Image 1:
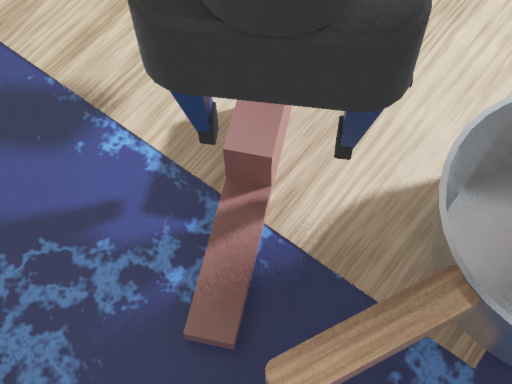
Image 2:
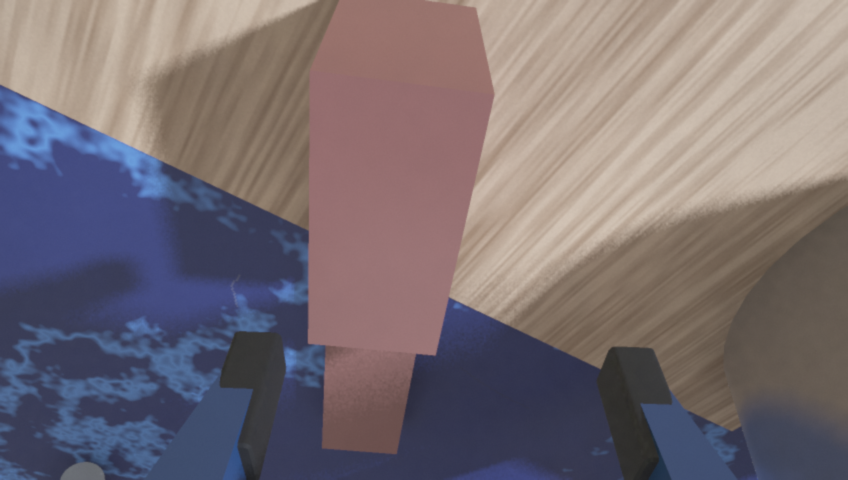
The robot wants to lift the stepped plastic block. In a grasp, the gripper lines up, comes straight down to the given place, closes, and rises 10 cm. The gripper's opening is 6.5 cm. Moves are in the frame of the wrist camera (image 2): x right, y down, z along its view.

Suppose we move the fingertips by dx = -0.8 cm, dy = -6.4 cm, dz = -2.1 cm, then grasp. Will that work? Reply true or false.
false

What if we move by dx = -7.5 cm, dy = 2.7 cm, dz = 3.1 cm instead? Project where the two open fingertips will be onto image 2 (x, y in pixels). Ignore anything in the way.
(22, 431) and (275, 440)

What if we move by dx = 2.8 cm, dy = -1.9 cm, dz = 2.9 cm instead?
(421, 255) and (672, 267)

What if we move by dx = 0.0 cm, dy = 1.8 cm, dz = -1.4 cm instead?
(265, 467) and (625, 479)
